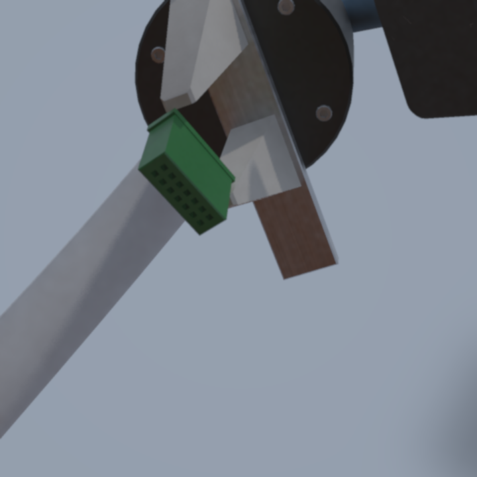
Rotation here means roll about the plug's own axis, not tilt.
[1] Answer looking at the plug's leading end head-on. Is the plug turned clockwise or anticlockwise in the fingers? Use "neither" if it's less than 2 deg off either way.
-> anticlockwise
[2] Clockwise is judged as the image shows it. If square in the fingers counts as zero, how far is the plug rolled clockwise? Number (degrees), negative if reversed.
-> -14.6
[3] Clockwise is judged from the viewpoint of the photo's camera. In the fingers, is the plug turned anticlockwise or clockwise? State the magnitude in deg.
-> anticlockwise, 14.6 deg
